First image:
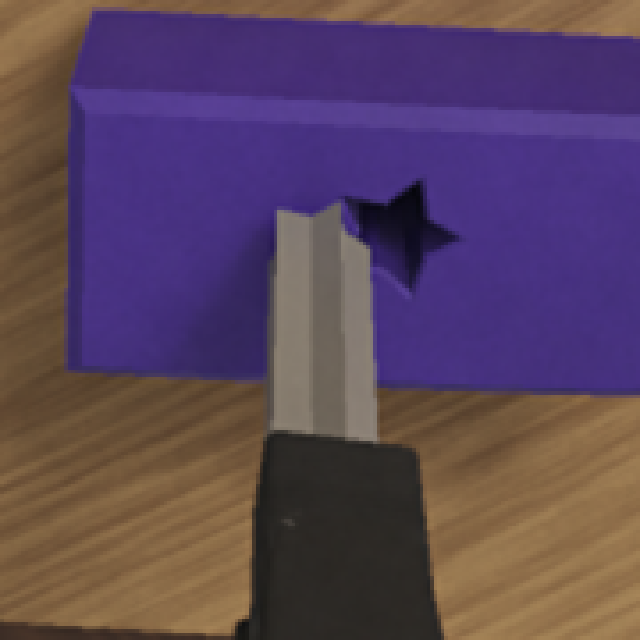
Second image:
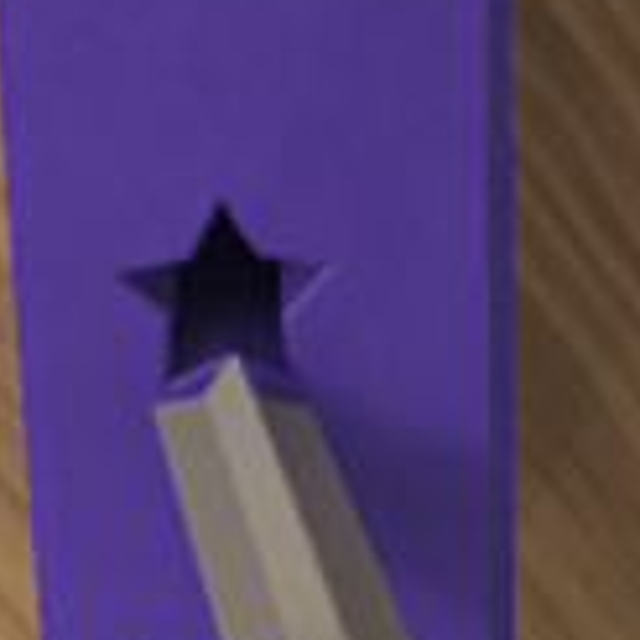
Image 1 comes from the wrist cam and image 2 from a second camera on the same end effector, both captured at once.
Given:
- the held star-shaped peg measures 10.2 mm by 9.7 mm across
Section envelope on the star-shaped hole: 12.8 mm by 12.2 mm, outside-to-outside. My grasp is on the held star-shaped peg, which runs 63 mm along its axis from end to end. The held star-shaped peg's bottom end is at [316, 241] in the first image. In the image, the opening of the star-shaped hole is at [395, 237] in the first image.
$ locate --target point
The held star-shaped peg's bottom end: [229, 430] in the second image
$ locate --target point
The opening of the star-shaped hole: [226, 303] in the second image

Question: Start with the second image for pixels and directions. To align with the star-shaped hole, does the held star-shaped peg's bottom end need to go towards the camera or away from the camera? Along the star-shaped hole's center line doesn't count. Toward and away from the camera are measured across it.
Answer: Towards
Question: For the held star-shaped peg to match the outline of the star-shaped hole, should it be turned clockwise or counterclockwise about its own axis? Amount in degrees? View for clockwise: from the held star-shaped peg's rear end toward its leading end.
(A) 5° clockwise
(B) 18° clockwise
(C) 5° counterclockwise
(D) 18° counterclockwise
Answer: C
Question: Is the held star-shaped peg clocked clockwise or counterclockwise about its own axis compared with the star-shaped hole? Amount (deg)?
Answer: Clockwise, 5°
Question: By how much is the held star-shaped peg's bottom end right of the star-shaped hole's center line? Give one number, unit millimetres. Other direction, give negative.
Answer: 0
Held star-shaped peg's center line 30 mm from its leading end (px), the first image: [317, 423]
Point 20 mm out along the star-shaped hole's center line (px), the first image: [404, 328]
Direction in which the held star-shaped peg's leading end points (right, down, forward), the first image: [-0.02, -0.44, 0.90]
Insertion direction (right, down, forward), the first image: [-0.03, -0.31, 0.95]
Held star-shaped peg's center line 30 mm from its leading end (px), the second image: [298, 624]
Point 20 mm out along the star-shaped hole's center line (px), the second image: [225, 416]
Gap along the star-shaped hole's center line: 2 mm
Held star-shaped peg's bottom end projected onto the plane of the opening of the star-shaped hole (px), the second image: [230, 419]
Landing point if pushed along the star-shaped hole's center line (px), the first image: [316, 233]
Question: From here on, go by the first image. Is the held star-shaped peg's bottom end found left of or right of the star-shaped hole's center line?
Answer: Left
